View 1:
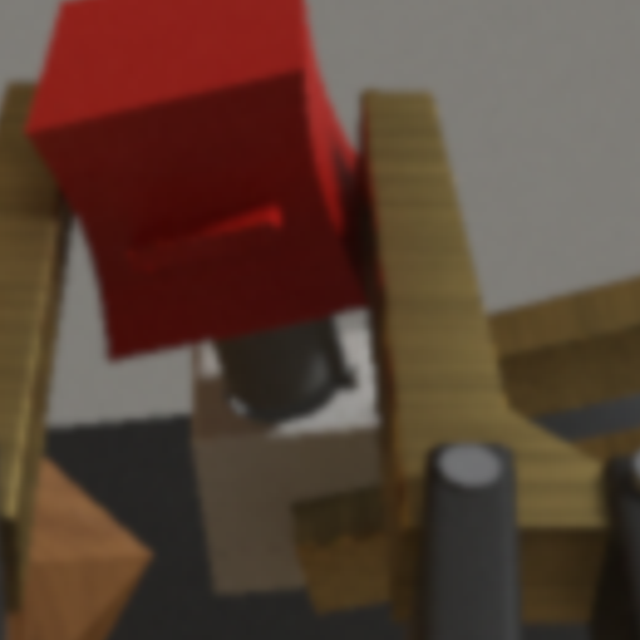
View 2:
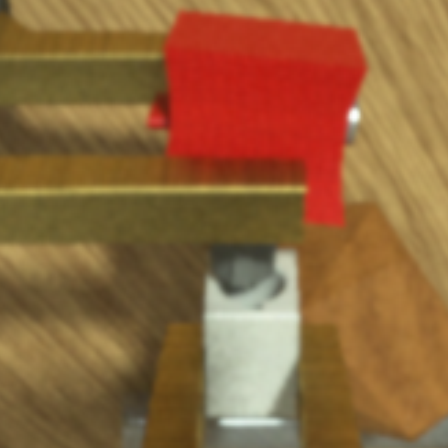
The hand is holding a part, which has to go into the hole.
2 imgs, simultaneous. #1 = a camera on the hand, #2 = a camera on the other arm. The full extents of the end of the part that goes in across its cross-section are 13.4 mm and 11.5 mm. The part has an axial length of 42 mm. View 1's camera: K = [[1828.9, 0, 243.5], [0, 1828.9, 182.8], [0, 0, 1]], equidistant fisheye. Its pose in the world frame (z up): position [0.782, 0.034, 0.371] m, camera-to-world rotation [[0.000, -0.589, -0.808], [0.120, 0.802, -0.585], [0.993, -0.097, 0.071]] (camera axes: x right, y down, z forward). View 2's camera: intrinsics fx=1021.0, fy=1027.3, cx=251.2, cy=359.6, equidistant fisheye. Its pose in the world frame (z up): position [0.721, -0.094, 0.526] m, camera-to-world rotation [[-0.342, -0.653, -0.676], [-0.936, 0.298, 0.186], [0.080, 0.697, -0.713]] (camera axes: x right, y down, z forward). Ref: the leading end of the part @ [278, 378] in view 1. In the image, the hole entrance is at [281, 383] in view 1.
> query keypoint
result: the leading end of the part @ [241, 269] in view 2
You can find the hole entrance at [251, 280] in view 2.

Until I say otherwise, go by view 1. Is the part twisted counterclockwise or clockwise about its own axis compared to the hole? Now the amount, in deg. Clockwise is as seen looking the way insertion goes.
clockwise, 2°
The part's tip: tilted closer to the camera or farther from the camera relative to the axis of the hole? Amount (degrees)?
closer, 6°
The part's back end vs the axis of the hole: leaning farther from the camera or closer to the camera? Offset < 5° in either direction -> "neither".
farther
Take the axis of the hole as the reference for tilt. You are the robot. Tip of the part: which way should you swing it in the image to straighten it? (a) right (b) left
b
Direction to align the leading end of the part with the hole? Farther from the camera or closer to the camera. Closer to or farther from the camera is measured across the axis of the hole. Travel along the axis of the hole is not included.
farther
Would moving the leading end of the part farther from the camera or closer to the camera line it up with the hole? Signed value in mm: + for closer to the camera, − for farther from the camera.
-2
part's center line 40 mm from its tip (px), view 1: [177, 50]
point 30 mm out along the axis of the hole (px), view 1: [257, 154]
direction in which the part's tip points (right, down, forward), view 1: [0.26, 0.85, 0.46]
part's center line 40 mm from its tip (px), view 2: [265, 48]
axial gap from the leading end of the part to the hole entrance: 2 mm
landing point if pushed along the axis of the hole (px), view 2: [241, 279]
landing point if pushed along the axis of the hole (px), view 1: [280, 394]
